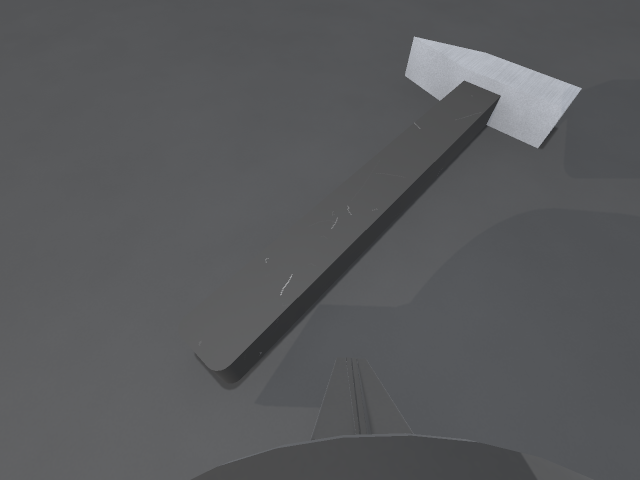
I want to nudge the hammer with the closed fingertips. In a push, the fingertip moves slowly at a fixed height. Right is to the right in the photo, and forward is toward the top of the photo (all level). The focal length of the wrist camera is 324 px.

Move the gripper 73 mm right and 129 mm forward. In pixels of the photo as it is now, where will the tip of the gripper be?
(476, 116)

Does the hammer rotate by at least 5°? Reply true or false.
true

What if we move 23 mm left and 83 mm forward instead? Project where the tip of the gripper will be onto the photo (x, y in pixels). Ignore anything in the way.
(286, 175)
